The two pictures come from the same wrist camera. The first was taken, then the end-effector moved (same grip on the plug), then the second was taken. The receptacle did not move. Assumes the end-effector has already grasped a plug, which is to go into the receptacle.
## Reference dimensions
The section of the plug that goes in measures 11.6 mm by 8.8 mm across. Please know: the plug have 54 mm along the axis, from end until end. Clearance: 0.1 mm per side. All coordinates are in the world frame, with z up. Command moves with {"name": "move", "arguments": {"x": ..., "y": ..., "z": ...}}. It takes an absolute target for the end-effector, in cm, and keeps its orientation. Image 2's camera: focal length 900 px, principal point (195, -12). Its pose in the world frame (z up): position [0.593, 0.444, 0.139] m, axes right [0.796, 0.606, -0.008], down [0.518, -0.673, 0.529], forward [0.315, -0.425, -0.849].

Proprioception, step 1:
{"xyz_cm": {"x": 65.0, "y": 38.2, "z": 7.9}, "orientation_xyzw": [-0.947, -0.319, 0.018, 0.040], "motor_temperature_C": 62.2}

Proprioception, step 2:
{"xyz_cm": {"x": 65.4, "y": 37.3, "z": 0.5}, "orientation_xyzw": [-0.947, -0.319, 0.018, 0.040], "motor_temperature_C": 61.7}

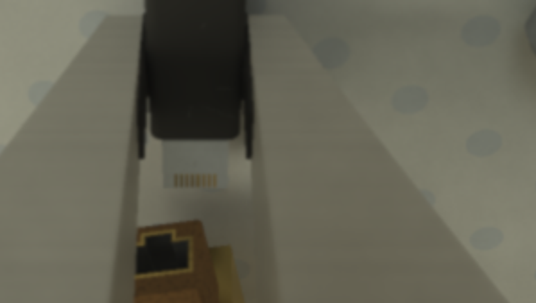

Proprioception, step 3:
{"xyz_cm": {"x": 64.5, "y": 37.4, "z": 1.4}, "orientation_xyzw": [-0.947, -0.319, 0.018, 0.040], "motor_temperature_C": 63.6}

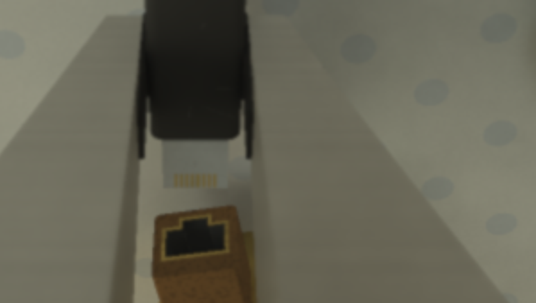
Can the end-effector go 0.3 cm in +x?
{"name": "move", "arguments": {"x": 64.8, "y": 37.4, "z": 1.4}}
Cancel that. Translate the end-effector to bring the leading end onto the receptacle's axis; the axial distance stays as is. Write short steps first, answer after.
Now at {"x": 64.5, "y": 37.4, "z": 1.4}
Move by {"x": -0.2, "y": -0.2, "z": 0.0}
x: 64.5 - 0.2 = 64.3
y: 37.4 - 0.2 = 37.2
z: 1.4 + 0.0 = 1.4
So: {"name": "move", "arguments": {"x": 64.3, "y": 37.2, "z": 1.4}}
